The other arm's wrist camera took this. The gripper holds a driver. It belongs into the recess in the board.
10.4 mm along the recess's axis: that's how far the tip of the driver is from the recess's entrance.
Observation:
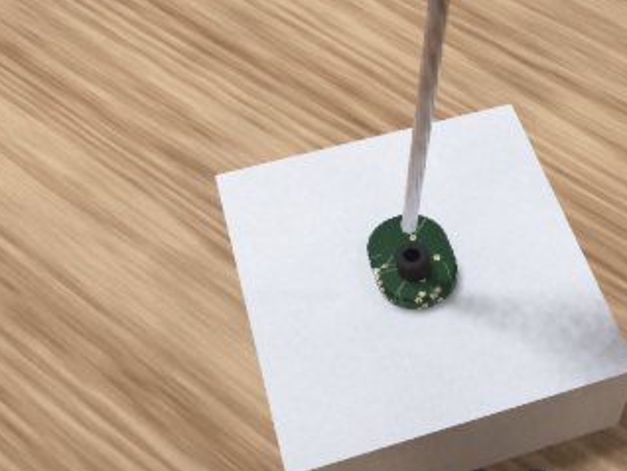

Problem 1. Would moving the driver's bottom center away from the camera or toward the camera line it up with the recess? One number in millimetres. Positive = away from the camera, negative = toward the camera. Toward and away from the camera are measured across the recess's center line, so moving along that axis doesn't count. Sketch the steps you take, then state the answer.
Bottom at (408, 228), recess at (411, 254)
Gap along the axis ≈ 10.4 mm
Pushed straight in, it lands at (413, 260)
Its miss has a component of 5.6 px toward the camera
Scale that way ≈ 3.75 px/mm
Offset = 5.6 / 3.75 = 1.5 mm
So: 1.5

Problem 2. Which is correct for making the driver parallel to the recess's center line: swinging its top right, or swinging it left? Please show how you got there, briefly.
Bottom at (408, 228)
30 mm back along its center line: (425, 106)
If it were straight, that would be at (388, 108)
The difference has a component of 36.8 px right
At about 6.02 px/mm, that's 36.8 / 6.02 = 6.1 mm
Its top leans asin(6.1 / 30) = 12° that way, so its bottom points left
So: Left

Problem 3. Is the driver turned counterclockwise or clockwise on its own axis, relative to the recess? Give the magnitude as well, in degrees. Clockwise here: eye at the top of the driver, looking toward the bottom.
Hard to tell from this view: somewhere between 17 deg clockwise and 22 deg counterclockwise. I'd look again from closer, or from another side.
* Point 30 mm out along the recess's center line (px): (393, 150)
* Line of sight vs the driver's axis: 42 deg
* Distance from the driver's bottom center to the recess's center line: 1.5 mm
